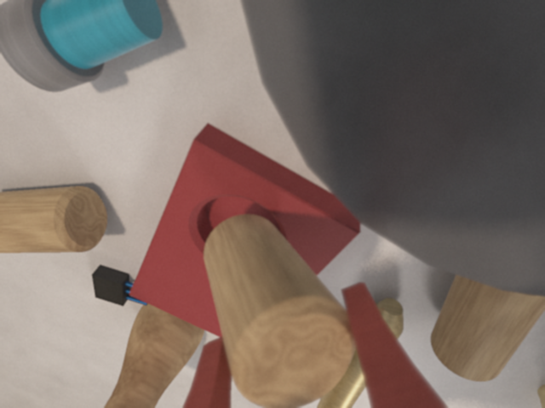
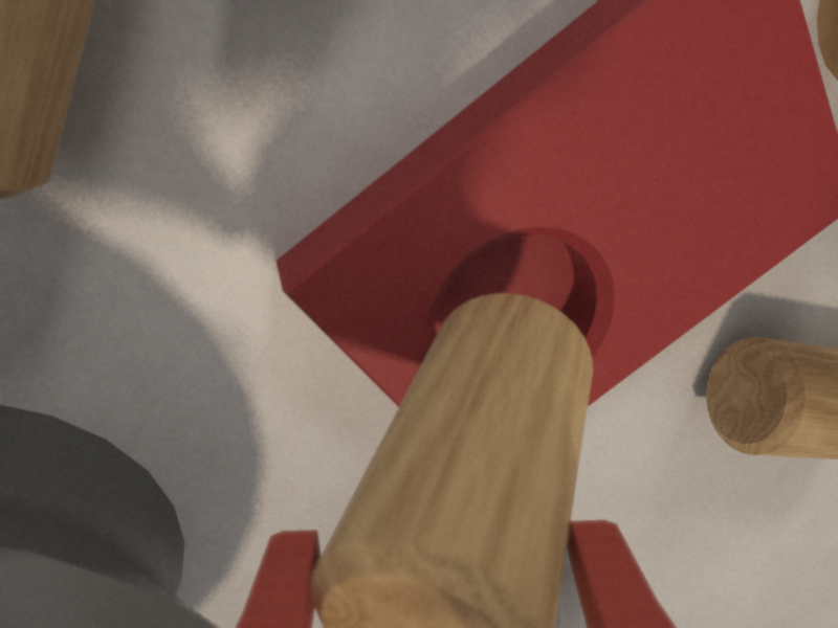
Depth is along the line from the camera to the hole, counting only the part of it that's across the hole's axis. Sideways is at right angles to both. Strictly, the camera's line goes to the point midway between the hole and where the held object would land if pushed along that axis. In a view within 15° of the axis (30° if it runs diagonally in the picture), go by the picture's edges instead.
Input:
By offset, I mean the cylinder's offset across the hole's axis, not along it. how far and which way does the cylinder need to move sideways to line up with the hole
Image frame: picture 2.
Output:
4 mm right
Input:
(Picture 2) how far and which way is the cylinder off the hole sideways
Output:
4 mm left
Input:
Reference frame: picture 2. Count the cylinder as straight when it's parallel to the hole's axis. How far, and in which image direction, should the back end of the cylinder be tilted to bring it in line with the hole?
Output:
28° to the right
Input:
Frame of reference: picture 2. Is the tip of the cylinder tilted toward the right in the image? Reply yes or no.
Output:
yes
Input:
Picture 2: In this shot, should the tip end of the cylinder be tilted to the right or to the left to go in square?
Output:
It should be tilted to the left.
